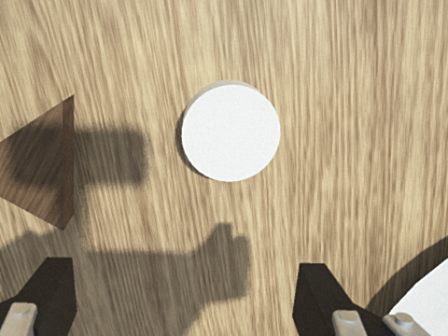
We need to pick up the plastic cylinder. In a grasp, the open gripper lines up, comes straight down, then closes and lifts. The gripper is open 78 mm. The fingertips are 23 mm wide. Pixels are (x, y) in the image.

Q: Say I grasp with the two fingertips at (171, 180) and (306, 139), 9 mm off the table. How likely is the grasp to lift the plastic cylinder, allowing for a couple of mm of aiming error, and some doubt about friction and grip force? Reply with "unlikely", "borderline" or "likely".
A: likely
